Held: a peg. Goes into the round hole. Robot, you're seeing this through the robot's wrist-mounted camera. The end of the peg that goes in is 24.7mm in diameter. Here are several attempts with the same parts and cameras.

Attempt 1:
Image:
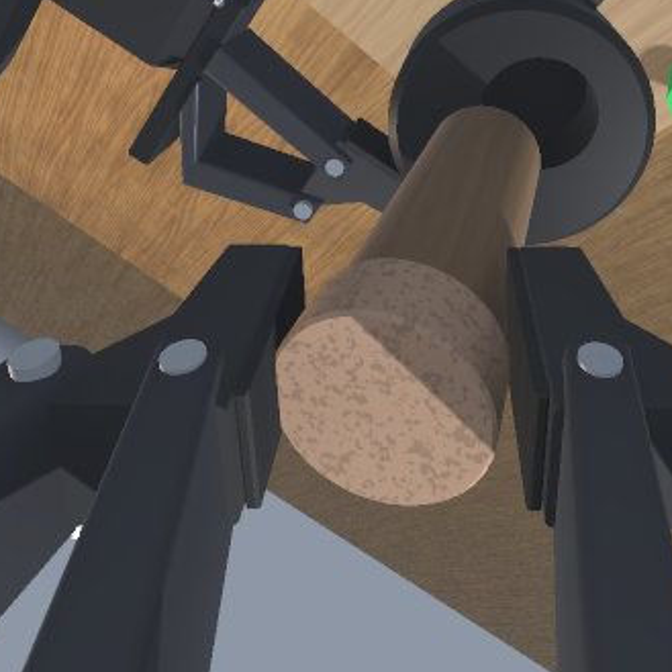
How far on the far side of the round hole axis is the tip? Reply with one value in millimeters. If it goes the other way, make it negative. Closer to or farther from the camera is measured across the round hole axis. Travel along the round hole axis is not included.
8
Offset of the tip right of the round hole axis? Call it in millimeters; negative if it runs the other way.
-13
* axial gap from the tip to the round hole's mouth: 2 mm

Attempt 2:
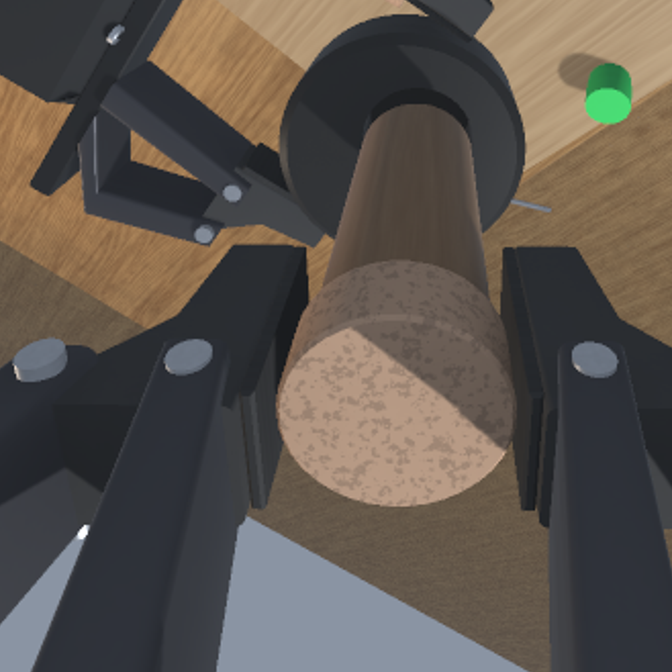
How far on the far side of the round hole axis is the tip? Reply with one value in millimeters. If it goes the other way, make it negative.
0
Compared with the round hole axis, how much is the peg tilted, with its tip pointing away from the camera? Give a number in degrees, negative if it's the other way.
0
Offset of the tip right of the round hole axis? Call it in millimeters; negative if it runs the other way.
0
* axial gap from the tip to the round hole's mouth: 9 mm

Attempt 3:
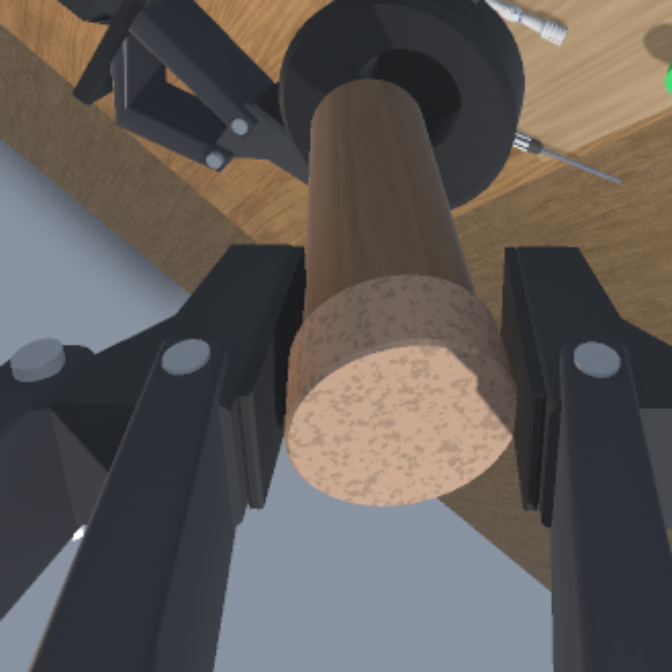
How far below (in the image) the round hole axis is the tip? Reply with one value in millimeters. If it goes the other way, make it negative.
1
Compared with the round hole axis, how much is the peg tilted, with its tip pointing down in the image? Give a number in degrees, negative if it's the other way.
-2
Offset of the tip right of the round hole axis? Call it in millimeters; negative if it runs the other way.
-5
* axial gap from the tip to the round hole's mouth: 14 mm
